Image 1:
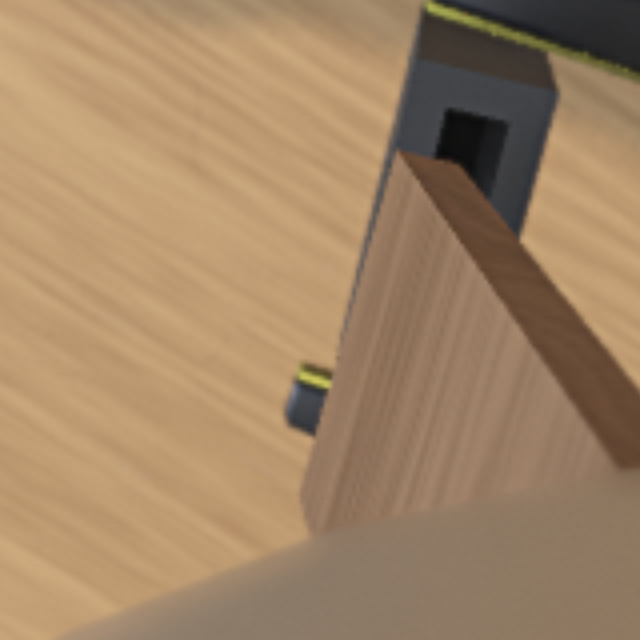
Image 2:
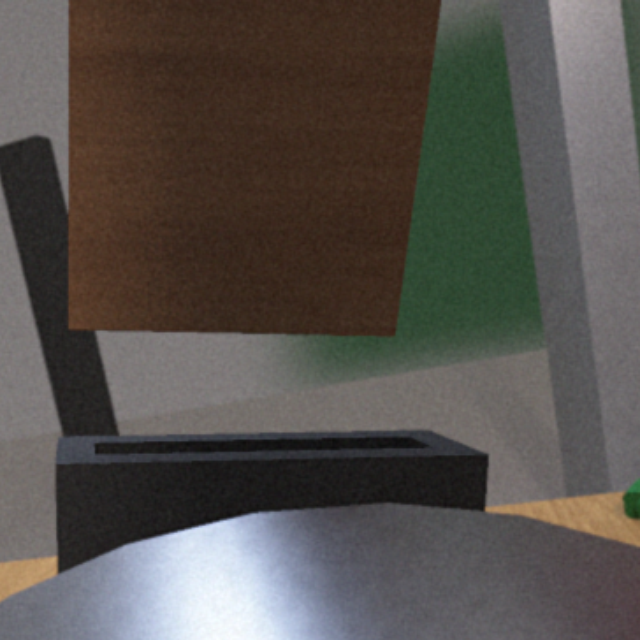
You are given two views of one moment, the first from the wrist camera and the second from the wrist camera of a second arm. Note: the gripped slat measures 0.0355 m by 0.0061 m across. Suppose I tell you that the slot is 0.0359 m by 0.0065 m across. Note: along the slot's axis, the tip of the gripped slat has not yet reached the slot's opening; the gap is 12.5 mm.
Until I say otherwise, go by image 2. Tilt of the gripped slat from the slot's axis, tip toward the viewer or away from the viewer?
Away
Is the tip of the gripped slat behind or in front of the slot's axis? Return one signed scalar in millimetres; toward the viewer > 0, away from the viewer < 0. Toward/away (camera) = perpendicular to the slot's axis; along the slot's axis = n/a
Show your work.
Image 2: tip at (229, 327), slot at (260, 445)
Image 1: tip at (376, 332), slot at (434, 283)
Let g be the gap along the axis, d the offset away from image 2's camera, and s the offset to the right in image 2
s ≈ -3.6 mm
In image 2 it looks 13.0 mm out along the axis: 0.98 g + 0.19 d = 13.0
In image 1 it looks -5.4 mm across the axis (right is positive): -0.91 d + 0.41 s = -5.4
Solving: g = 12.4 mm, d = 4.3 mm
Answer: -4.3
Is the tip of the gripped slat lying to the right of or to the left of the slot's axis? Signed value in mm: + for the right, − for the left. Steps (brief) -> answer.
Tip at (229, 327), slot at (260, 445)
Gap along the axis ≈ 12.5 mm
Pushed straight in, it lands at (228, 437)
Its miss has a component of 32.6 px to the left
Scale that way ≈ 9.07 px/mm
Offset = 32.6 / 9.07 = 3.6 mm
Answer: -3.6
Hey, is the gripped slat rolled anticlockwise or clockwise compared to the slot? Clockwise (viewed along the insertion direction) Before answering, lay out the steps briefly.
Across its tip, its midline runs from (69, 324) to (386, 330)
Matched to the slot, that would run from (69, 325) to (384, 329)
So it's rolled about 2° clockwise
Answer: Clockwise
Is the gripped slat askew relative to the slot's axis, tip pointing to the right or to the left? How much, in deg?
Left, 3 deg
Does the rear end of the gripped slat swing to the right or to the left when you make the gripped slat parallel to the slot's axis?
Left
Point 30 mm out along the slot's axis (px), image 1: (431, 378)
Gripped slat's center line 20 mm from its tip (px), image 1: (410, 407)
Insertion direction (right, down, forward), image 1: [0.06, -0.27, 0.96]
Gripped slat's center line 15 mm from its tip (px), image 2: (239, 187)
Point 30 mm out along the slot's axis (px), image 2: (266, 156)
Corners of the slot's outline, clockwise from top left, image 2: (93, 442), (409, 436), (434, 447), (95, 454)
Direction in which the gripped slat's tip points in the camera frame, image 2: [-0.03, 0.94, 0.34]
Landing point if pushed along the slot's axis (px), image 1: (381, 296)
